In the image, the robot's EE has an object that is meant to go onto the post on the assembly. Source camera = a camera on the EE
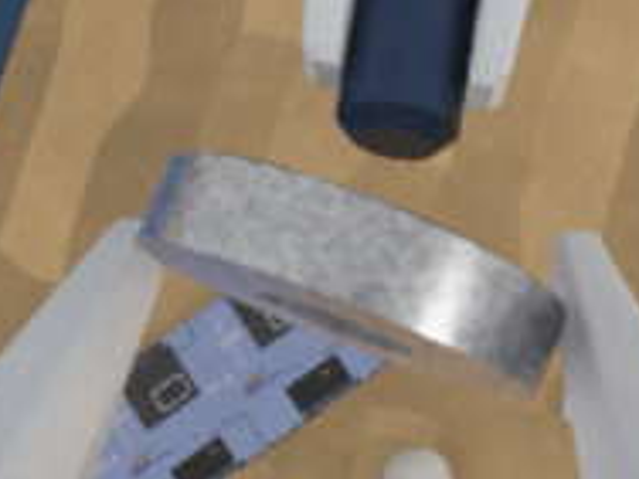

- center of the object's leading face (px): [367, 243]
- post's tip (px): [393, 144]
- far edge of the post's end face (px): [391, 158]
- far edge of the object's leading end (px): [365, 275]
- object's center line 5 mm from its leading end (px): [349, 288]
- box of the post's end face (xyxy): [349, 126, 438, 160]
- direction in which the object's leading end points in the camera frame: [0.36, -0.92, 0.13]
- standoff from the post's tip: 12 mm
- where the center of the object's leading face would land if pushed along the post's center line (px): [385, 135]
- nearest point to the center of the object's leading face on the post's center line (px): [376, 250]
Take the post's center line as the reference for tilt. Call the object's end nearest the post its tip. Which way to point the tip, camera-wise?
Away from the camera.
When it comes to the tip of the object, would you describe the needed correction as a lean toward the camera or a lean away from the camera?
Away
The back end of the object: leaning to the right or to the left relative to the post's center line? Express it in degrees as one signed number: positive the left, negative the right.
12
